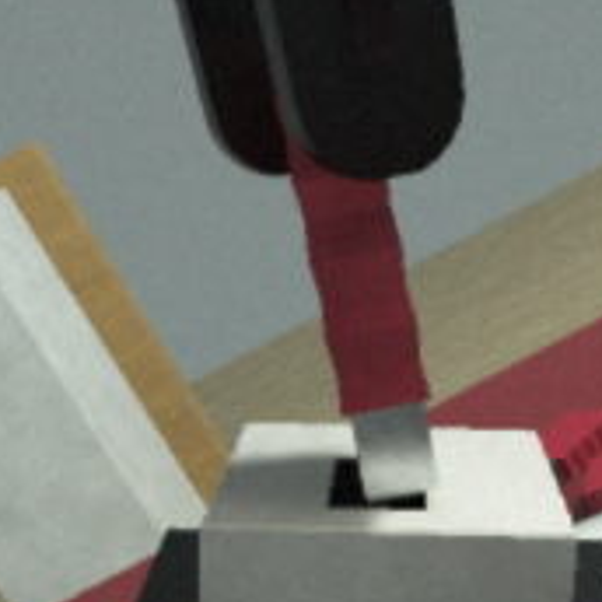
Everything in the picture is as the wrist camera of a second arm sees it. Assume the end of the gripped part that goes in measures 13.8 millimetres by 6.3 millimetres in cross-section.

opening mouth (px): [378, 482]
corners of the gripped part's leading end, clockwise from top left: [364, 460], [427, 447], [439, 488], [369, 502]
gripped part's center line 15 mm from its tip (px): [366, 309]
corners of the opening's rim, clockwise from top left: [337, 457], [421, 459], [424, 510], [329, 507]
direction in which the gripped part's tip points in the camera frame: [0.17, 0.95, 0.27]
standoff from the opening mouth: 0.8 mm
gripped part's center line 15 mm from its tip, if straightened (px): [405, 306]
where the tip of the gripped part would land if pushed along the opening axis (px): [399, 482]

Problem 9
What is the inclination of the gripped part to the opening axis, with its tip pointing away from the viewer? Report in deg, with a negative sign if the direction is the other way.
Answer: 0

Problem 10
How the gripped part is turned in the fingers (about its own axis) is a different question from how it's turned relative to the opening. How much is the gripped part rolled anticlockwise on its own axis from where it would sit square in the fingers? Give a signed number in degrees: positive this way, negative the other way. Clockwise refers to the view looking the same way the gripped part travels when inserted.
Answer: -16

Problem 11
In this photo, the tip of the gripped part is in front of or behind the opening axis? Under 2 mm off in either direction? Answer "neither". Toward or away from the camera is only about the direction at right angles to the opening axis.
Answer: neither

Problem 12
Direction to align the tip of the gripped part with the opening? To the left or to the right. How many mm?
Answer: 1.9 mm left

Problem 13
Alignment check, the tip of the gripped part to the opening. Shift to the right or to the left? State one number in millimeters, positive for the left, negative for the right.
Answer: 1.9

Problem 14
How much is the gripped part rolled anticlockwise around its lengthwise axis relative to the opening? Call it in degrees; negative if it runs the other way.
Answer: 3
